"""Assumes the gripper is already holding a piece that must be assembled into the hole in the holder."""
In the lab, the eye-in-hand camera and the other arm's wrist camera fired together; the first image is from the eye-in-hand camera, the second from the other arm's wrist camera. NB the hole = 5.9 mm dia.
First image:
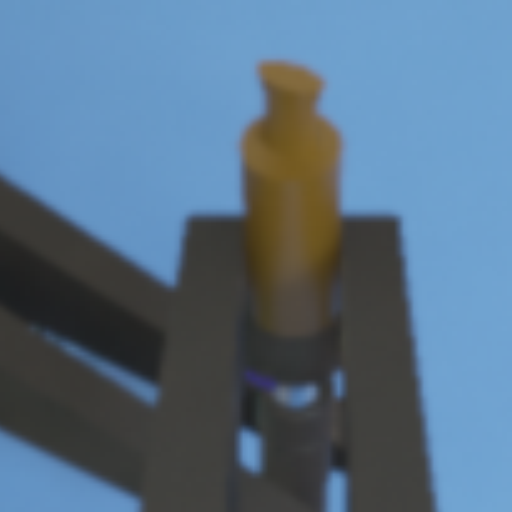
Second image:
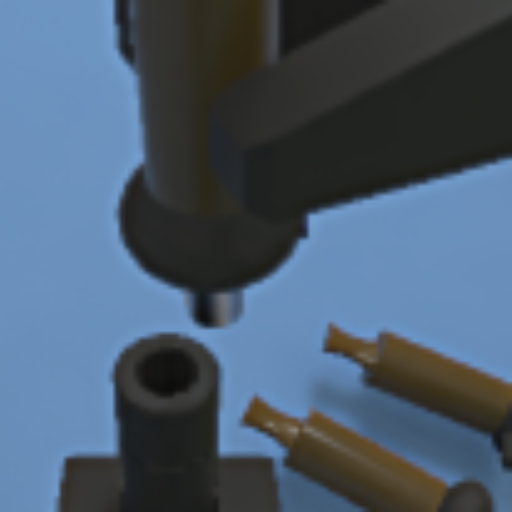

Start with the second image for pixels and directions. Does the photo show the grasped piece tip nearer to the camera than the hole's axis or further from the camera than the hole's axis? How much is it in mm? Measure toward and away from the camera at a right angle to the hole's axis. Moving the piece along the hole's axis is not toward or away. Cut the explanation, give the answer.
2.3 mm further
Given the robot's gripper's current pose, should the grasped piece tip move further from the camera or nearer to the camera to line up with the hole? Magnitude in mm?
2.3 mm nearer
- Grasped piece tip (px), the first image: (294, 387)
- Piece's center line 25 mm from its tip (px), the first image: (292, 258)
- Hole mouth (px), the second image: (166, 371)
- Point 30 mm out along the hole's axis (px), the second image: (162, 129)
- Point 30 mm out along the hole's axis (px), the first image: (298, 241)
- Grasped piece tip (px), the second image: (214, 307)
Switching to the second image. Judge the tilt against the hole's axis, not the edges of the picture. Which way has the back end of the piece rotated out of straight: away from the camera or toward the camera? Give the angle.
Toward the camera, 2°
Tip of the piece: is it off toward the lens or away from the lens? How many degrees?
Away from the lens, 2°
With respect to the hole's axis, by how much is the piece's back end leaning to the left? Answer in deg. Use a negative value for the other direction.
2
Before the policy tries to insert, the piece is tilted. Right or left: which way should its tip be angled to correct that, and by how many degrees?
Left, 2 degrees
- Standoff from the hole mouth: 6.8 mm
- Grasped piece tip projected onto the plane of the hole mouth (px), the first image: (294, 415)
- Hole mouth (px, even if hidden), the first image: (295, 381)
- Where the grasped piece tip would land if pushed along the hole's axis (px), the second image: (213, 353)
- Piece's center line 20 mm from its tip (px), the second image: (209, 149)
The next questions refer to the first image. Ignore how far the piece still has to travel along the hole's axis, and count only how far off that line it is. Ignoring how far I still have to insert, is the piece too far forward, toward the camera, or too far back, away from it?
It's too far forward.
